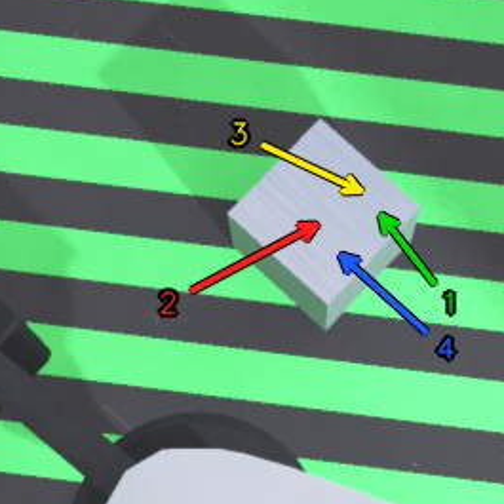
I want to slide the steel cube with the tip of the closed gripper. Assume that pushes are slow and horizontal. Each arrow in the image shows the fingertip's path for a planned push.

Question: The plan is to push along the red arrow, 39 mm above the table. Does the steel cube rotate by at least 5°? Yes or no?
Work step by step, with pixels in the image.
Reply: The push goes from (192, 290) to (316, 225).
In the image, it goes mostly right.
The center of mass is at (323, 227). Projected to the push's height, it's at (323, 220).
The push's line passes through the center of mass.
Pushing right, through the center of mass, slides it with almost no turn.
Answer: No
